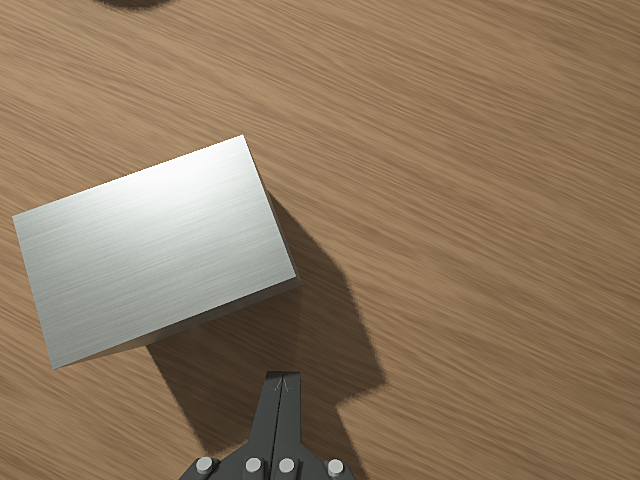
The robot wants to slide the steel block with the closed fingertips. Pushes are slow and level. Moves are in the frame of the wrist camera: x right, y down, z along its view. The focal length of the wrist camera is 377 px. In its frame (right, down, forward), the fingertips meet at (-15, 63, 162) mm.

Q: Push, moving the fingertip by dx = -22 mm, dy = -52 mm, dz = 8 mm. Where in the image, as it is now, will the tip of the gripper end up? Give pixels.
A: (237, 263)

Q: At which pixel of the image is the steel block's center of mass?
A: (186, 257)

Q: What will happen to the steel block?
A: It slides, and turns counterclockwise by about 20° (seen from above).

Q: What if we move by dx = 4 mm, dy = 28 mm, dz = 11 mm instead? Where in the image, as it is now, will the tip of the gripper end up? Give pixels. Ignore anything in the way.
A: (294, 437)

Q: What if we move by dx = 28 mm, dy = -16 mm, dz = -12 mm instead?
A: (351, 357)
